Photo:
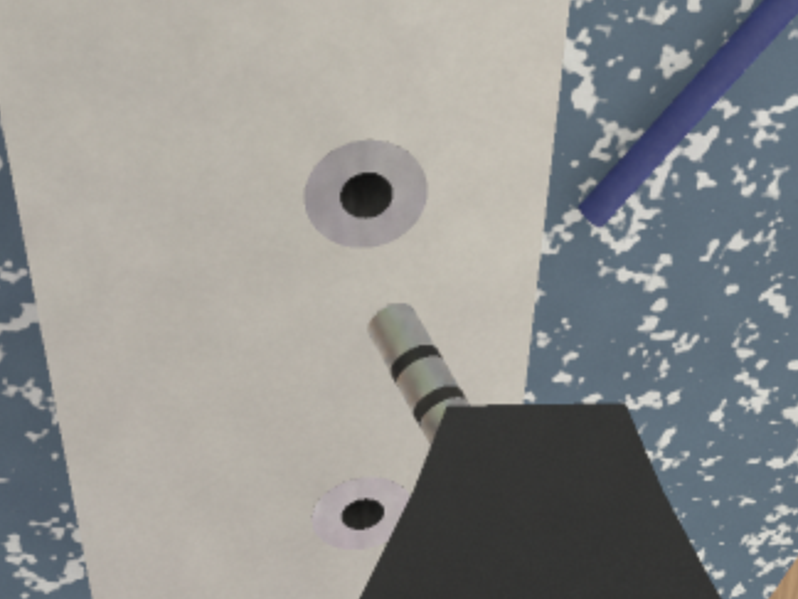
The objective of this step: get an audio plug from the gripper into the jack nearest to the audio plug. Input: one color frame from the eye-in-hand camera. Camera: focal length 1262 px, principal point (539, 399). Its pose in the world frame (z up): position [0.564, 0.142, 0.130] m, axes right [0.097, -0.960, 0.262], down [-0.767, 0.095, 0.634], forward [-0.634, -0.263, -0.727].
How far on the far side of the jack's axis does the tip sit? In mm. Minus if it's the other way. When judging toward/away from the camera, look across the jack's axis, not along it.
-2

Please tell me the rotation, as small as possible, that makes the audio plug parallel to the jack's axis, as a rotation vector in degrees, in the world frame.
[-16, 15, 0]

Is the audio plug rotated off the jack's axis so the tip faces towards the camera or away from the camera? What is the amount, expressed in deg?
Towards, 19°

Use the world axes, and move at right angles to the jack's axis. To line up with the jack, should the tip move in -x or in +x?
-x

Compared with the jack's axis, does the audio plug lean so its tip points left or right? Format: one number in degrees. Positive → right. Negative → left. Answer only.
-11

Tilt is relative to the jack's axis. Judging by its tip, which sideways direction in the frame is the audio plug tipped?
Left

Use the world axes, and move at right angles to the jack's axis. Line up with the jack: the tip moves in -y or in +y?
-y

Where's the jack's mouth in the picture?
(366, 195)

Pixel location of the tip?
(387, 315)

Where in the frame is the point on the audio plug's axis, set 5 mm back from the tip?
(419, 371)

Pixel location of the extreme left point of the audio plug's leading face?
(371, 323)

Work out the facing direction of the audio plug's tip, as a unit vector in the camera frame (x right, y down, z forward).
[-0.47, -0.76, 0.44]

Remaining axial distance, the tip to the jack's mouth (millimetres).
18 mm

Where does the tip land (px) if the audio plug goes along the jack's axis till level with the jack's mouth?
(346, 177)
